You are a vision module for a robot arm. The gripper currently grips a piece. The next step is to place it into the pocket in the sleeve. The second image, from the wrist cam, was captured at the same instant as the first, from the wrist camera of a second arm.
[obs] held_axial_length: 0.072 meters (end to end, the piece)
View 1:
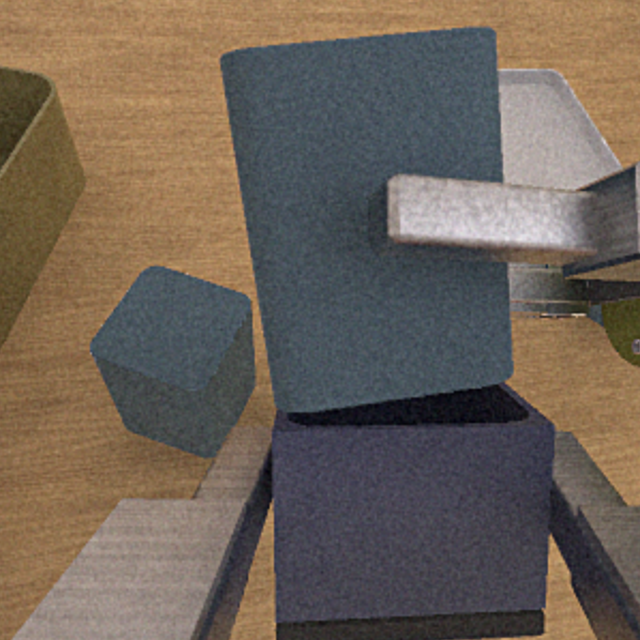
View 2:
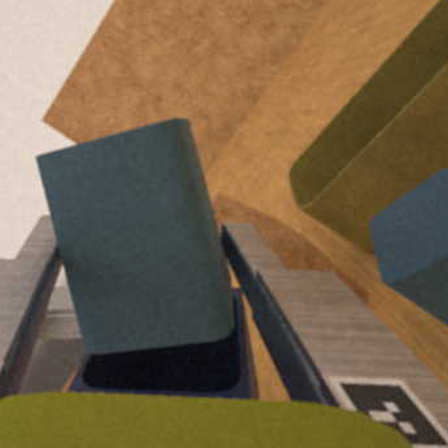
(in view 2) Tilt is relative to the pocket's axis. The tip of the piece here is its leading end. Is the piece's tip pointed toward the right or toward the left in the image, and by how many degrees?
Toward the right, 3°
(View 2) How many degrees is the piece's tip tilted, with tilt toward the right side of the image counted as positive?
3°
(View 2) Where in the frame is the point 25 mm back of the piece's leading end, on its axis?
(148, 248)
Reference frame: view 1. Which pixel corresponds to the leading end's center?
(383, 361)
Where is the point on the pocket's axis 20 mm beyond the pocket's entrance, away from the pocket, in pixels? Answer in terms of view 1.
(399, 313)
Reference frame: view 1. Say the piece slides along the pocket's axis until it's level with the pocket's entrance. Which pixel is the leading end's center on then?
(383, 390)
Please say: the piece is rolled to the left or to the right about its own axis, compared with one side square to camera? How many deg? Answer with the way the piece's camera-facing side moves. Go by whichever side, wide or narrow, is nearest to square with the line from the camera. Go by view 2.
16 degrees left
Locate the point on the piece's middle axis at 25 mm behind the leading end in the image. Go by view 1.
(372, 264)
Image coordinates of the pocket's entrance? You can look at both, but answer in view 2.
(165, 333)
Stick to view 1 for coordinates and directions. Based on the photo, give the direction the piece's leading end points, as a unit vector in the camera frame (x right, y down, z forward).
[0.11, 0.96, 0.26]
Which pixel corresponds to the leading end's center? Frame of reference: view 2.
(164, 308)
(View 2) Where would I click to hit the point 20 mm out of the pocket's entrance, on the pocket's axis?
(156, 286)
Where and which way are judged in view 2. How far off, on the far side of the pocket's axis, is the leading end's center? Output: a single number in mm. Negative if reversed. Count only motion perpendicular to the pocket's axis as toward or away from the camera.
4
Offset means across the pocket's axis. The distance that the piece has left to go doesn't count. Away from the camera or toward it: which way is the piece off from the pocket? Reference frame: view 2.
away
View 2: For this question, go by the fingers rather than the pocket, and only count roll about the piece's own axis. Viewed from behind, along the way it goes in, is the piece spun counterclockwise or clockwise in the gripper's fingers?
clockwise
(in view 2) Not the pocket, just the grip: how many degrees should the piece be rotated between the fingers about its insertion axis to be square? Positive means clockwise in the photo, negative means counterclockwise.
-14°
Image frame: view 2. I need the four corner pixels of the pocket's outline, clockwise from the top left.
(118, 295), (236, 290), (241, 393), (75, 387)
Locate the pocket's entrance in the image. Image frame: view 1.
(398, 390)
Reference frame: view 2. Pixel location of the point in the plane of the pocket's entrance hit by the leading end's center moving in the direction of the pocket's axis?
(168, 326)
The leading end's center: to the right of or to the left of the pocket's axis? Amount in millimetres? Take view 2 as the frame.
1 mm right
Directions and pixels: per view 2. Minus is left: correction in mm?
-1 mm
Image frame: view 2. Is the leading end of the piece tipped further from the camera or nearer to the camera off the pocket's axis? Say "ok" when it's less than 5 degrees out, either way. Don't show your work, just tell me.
Nearer
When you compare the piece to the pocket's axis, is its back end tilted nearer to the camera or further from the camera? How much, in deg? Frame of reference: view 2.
8 degrees further
